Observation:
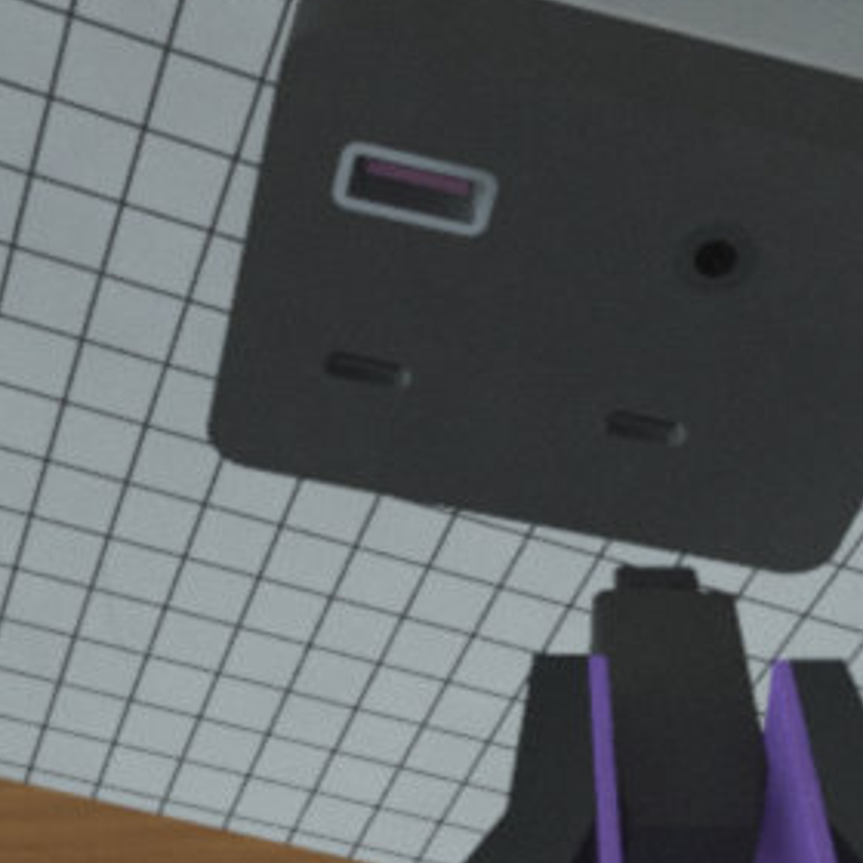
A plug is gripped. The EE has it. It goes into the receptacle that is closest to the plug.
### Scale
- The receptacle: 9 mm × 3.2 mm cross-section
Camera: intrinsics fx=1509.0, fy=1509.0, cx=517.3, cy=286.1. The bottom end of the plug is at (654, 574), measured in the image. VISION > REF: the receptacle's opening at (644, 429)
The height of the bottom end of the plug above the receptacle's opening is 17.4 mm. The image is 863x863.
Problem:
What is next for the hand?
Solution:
Tilt the plug's tail end 7 degrees away from the camera, pivoting on its tip. Twist it 14 degrees clockwise, as seen from its tail end. Shift the plug 0.5 mm right and 3.3 mm toward the camera. Then slide it straight in.
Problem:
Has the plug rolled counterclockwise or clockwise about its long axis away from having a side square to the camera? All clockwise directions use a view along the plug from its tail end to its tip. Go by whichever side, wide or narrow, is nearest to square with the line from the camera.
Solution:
clockwise
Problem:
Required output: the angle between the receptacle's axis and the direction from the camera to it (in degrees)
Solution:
40
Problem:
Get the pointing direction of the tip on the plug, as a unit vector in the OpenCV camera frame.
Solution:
[0.00, -0.46, 0.89]
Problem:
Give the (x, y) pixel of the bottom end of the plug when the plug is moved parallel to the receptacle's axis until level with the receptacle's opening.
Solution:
(641, 453)
